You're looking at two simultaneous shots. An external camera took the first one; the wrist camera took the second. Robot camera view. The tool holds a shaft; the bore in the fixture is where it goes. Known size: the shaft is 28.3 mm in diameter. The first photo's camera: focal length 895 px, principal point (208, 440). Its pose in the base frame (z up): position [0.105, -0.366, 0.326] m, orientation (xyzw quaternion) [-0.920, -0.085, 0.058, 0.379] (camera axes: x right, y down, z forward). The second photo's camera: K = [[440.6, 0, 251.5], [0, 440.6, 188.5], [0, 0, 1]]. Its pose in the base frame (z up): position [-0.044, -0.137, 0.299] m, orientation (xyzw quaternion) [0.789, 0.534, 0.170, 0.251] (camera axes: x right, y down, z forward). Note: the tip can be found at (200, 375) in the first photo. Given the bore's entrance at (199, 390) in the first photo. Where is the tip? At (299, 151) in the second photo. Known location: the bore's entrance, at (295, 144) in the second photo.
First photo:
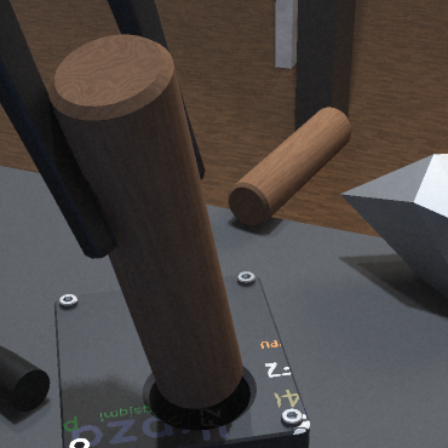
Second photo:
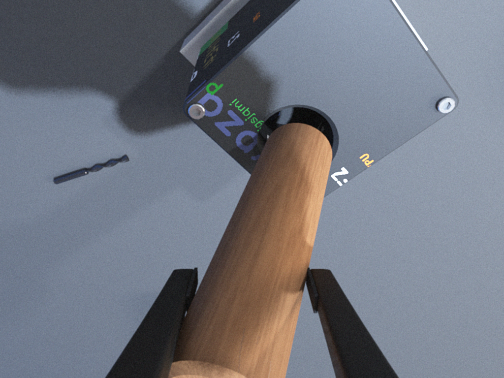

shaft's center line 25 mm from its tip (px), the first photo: (185, 326)
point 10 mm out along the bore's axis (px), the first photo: (197, 366)
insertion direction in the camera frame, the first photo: [0.04, 0.71, 0.71]
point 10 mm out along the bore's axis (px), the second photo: (297, 156)
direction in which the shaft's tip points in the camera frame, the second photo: [0.25, -0.57, 0.78]
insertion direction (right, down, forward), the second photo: [0.00, -0.58, 0.82]
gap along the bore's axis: 5.5 mm
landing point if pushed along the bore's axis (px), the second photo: (297, 144)
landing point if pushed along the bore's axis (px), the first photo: (201, 388)
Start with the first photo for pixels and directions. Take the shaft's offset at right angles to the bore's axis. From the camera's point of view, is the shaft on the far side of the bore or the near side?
The far side
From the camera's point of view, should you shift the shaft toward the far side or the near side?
The near side
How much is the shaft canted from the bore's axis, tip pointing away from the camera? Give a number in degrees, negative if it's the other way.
12
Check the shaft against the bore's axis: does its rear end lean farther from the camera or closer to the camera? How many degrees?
12° closer
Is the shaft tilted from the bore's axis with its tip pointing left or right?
right
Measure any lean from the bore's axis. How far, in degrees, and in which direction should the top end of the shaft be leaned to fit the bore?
8° to the right
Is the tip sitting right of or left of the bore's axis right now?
right
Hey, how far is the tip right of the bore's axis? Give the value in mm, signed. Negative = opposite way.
0.7
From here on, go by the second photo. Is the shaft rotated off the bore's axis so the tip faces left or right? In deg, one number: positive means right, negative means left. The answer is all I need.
14
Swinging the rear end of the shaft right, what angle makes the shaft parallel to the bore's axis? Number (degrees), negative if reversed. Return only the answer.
14
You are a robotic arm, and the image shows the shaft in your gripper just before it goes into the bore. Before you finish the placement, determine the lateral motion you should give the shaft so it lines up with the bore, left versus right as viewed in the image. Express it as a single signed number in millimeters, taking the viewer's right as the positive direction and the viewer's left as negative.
-1.0 mm
